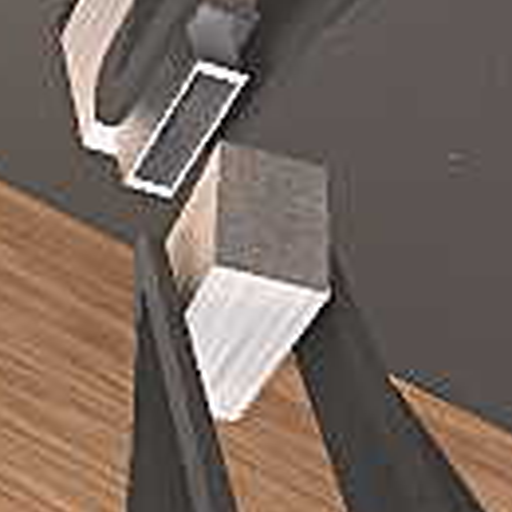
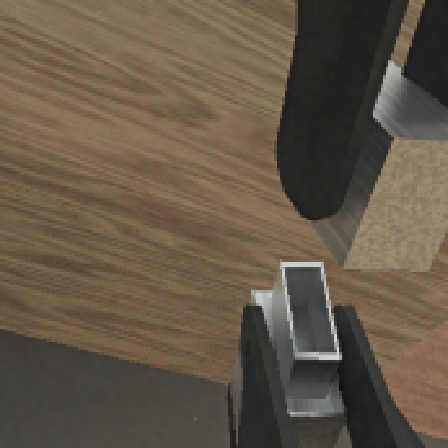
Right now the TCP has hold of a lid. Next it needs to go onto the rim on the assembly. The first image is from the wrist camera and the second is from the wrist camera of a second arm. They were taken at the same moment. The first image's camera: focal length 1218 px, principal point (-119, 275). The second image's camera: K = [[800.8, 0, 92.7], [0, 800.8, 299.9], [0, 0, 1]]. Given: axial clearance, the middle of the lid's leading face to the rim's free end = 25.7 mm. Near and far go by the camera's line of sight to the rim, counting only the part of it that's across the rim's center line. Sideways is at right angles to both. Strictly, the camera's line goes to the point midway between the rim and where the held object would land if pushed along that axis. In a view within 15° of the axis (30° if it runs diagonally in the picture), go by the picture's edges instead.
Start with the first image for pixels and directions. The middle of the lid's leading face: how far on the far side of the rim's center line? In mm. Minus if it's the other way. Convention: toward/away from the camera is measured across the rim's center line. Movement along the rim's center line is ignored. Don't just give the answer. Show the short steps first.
The first image: leading end at (230, 225), rim at (183, 132)
The second image: leading end at (344, 218), rim at (309, 307)
Let g be the gap along the axis, d the offset away from the first image's camera, and s the offset to the right in the first image
s ≈ 2.1 mm
In the first image it looks 13.6 mm out along the axis: 0.61 g + 0.8 d - 0.01 s = 13.6
In the second image it looks 1.2 mm across the axis (right is positive): -0.89 d - 0.45 s = 1.2
Solving: g = 25.5 mm, d = -2.4 mm
Answer: -2.4
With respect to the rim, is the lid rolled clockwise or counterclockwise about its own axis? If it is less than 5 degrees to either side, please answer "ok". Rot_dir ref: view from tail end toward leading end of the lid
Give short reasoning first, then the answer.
Across its leading end, its midline runs from (181, 212) to (280, 237)
Matched to the rim, that would run from (184, 207) to (275, 243)
So it's rolled about 10° counterclockwise
Answer: Counterclockwise
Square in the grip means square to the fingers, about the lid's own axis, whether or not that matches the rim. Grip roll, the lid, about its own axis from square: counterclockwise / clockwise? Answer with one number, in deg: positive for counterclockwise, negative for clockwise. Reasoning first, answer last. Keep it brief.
Across its leading end, its midline runs from (181, 212) to (280, 237)
Square in the fingers, that would run from (178, 218) to (283, 231)
So it's rolled about 10° clockwise
Answer: -10
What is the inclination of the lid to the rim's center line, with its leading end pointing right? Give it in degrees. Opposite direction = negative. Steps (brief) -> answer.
Leading end at (230, 225)
20 mm back along its center line: (225, 346)
If it were straight, that would be at (265, 330)
The difference has a component of 43.1 px left
At about 8.55 px/mm, that's 43.1 / 8.55 = 5.0 mm
Its tail end leans asin(5.0 / 20) = 14° that way, so its leading end points right
Answer: 14
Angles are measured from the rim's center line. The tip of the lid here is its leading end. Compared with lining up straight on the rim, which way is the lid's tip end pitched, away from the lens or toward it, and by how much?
Toward the lens, 4°
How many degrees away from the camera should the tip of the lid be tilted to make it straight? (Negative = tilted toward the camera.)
4°
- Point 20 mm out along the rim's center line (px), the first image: (210, 216)
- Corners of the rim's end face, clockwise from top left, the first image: (198, 60), (247, 76), (169, 197), (124, 183)
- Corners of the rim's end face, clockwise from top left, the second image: (280, 260), (321, 261), (341, 359), (294, 358)
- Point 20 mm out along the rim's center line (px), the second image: (333, 230)
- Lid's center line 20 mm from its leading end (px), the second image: (390, 98)
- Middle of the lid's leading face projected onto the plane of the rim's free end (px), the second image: (311, 321)
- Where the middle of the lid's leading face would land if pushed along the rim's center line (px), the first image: (193, 115)
